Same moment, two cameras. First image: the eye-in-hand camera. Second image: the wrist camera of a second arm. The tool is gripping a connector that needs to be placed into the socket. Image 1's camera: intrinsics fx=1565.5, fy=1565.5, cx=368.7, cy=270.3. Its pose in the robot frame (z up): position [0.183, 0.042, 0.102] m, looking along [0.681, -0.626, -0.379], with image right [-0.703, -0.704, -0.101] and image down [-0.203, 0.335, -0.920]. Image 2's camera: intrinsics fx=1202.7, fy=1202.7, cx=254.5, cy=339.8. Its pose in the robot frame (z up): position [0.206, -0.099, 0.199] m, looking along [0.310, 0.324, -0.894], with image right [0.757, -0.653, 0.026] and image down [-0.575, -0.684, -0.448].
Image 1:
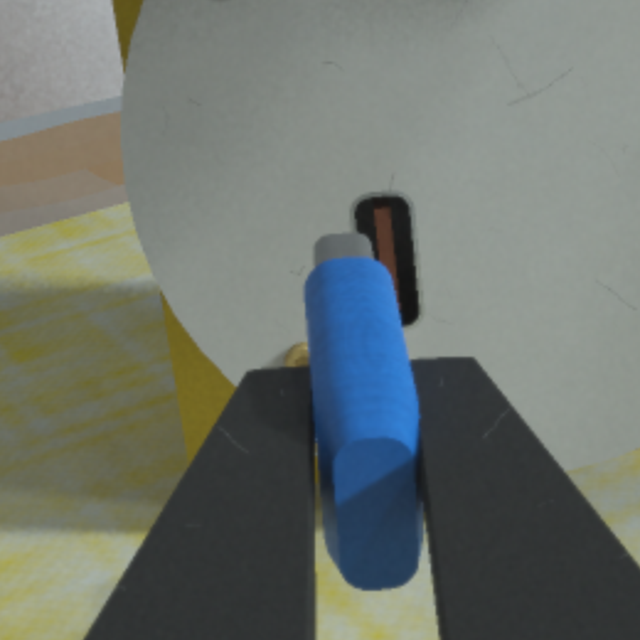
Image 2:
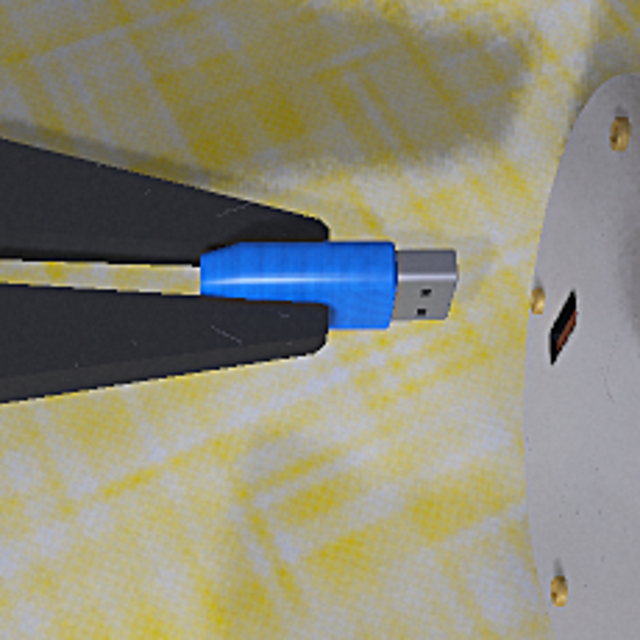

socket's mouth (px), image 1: (387, 263)
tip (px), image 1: (345, 303)
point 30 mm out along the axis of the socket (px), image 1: (401, 382)
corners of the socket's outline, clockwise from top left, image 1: (352, 199), (408, 193), (421, 324), (367, 330)
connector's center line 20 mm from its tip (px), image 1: (360, 402)
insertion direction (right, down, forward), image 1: [-0.03, -0.38, 0.93]
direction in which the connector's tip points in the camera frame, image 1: [-0.08, -0.42, 0.90]
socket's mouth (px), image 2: (562, 328)
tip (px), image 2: (450, 285)
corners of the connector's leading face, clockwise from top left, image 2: (455, 244), (458, 279), (445, 323), (443, 291)
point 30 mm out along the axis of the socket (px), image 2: (367, 318)
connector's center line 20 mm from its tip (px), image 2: (319, 287)
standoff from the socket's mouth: 17.7 mm
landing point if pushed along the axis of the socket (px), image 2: (566, 291)
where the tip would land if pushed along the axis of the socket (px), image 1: (342, 239)
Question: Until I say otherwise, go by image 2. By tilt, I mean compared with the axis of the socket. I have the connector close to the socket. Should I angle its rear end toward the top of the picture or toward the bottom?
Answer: Top
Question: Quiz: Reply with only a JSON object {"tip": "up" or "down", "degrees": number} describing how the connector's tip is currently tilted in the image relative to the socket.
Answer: {"tip": "up", "degrees": 3}
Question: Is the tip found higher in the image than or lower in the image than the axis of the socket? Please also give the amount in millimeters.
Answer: 5.7 mm higher
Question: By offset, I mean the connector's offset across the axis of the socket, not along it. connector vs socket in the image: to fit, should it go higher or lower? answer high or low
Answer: low
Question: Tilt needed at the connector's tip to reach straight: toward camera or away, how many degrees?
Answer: Away, 2°
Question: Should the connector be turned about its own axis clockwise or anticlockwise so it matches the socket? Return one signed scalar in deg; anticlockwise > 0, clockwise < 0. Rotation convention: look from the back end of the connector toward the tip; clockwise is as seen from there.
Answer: 3
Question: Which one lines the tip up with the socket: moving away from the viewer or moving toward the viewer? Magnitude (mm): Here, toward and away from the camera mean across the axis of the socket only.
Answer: 0.7 mm away
